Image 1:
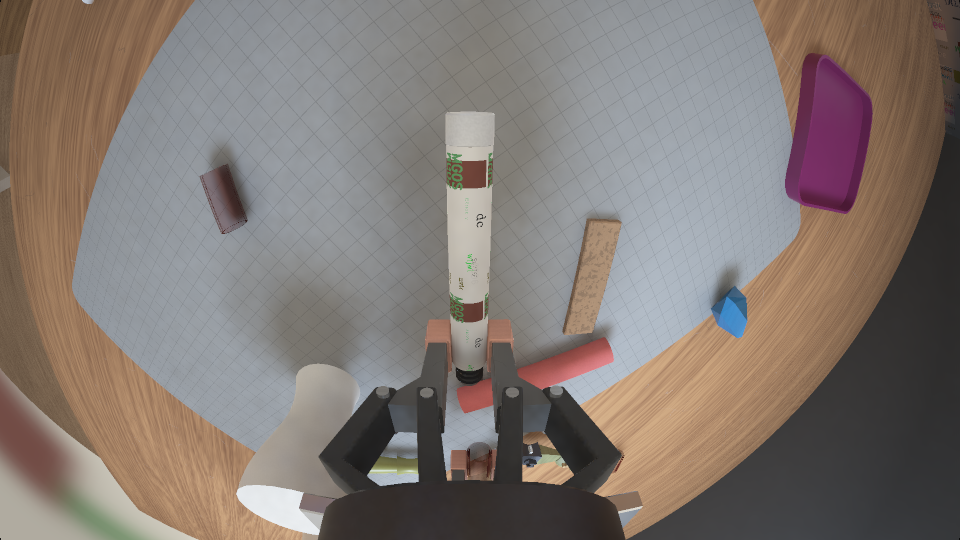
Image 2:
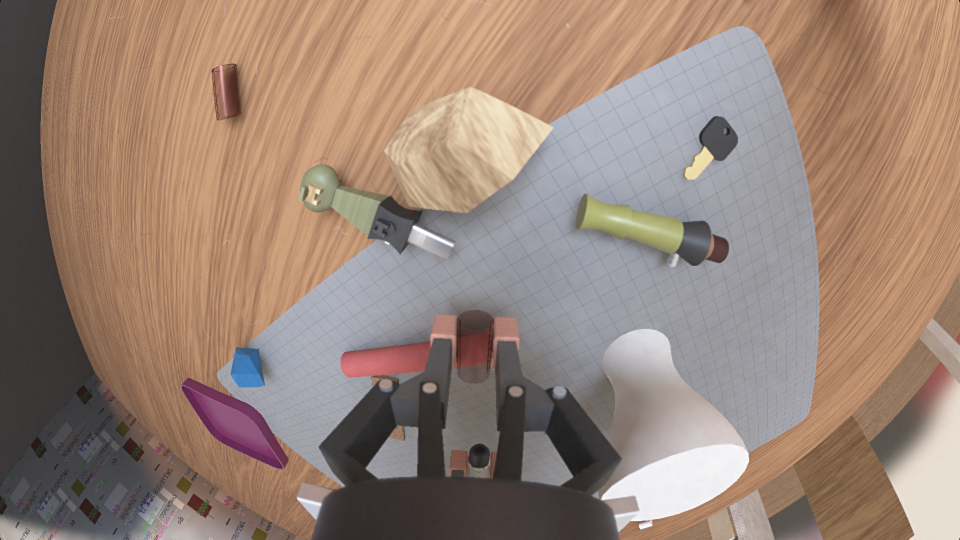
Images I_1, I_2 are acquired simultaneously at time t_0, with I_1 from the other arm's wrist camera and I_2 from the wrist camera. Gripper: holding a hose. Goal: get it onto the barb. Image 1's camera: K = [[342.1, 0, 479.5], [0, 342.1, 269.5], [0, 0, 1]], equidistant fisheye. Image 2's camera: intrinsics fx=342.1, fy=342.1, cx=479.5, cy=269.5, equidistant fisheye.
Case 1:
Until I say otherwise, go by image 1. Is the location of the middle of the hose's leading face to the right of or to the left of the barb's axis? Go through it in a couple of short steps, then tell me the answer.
Leading end at (479, 451), barb at (469, 378)
Gap along the axis ≈ 69.4 mm
Pushed straight on, it lands at (481, 378)
Its miss has a component of 12.0 px to the right
Scale that way ≈ 2.11 px/mm
Offset = 12.0 / 2.11 = 5.7 mm
Final answer: right
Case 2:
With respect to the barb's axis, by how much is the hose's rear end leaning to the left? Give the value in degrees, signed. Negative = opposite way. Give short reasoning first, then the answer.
Leading end at (479, 451)
30 mm back along its center line: (478, 472)
If it were straight, that would be at (478, 472)
The difference has a component of 0.0 px to the left
At about 1.47 px/mm, that's 0.0 / 1.47 = 0.0 mm
Its rear end leans asin(0.0 / 30) = 0° that way
Final answer: 0
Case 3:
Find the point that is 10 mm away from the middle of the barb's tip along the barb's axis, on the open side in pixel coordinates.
(469, 391)
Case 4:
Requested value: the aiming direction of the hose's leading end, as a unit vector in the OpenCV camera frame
[0.02, -0.88, -0.48]
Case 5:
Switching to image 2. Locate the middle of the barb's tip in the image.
(479, 450)
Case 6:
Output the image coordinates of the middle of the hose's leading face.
(473, 372)
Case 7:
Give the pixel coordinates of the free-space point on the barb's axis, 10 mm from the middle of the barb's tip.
(480, 441)
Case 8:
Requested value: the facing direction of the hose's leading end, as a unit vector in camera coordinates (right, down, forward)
[-0.04, 0.88, 0.47]
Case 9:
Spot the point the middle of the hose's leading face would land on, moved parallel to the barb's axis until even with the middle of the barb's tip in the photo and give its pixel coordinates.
(470, 449)
